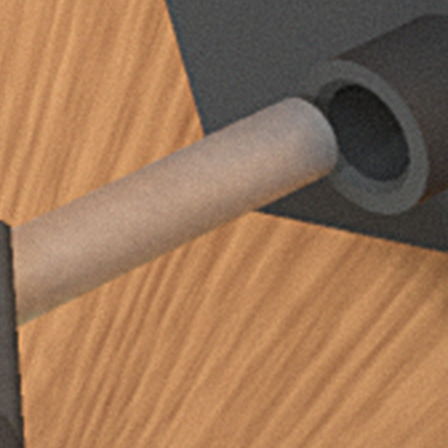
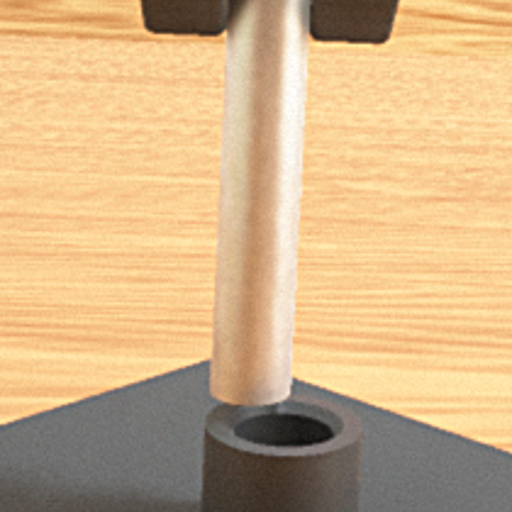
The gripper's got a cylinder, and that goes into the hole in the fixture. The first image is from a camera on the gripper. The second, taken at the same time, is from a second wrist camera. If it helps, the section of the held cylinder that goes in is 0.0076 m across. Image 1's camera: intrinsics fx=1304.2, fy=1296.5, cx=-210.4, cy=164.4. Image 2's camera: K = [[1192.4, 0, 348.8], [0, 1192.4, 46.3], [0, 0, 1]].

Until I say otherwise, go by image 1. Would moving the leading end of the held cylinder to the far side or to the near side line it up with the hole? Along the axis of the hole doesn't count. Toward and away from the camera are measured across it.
Near side

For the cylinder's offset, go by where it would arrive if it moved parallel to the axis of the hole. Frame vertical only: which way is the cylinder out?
Toward the top
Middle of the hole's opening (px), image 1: [359, 137]
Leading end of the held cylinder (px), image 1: [305, 136]
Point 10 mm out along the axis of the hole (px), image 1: [267, 182]
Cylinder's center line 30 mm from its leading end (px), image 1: [23, 273]
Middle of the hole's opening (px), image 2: [284, 422]
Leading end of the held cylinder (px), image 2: [250, 390]
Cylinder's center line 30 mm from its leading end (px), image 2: [265, 73]
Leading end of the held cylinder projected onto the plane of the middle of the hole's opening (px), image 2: [249, 407]
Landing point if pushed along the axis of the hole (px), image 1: [319, 129]
